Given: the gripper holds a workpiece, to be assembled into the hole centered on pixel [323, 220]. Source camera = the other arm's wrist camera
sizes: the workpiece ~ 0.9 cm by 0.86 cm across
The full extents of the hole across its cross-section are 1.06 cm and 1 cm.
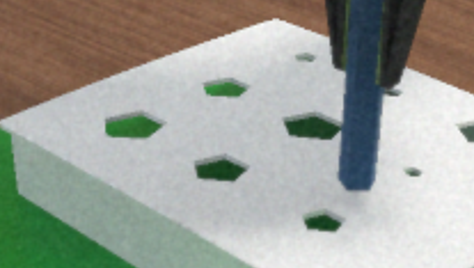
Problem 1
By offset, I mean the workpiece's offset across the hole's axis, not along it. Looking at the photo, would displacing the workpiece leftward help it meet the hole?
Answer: Yes
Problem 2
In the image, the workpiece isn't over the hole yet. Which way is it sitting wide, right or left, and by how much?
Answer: Right, 7.1 mm
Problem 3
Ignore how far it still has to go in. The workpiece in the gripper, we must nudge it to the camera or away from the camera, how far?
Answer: To the camera, 9.8 mm.
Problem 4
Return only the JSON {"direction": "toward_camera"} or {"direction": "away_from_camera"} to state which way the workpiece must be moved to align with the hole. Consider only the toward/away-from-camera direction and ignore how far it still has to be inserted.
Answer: {"direction": "toward_camera"}
